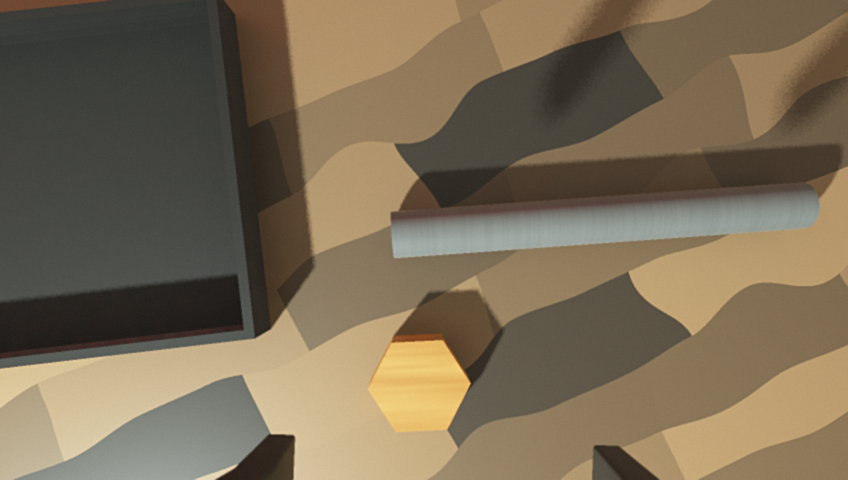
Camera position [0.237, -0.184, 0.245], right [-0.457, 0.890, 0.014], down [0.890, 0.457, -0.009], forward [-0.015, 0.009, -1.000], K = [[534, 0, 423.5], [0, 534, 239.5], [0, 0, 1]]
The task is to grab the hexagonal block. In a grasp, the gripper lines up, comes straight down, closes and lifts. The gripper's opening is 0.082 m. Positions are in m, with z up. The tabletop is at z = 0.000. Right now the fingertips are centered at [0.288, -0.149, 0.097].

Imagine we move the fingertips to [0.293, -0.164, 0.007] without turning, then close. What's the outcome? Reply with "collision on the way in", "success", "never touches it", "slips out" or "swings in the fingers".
success
